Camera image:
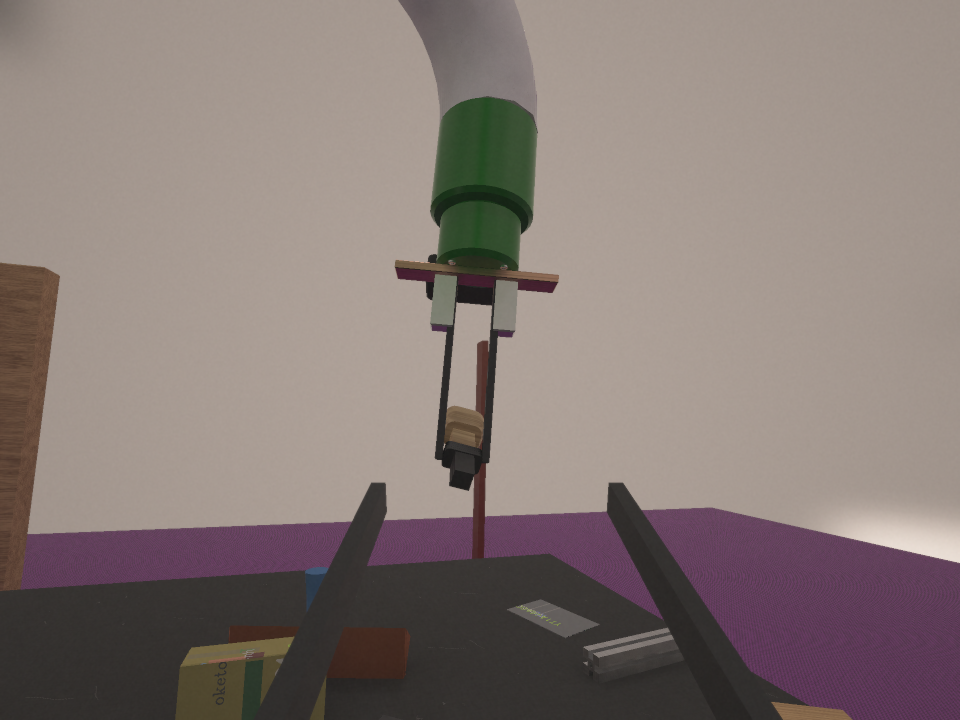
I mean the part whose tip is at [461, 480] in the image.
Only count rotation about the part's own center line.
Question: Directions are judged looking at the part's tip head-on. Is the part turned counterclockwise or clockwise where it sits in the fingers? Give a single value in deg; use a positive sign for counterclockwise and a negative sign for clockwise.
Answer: -12
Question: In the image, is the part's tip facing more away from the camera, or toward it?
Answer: Toward
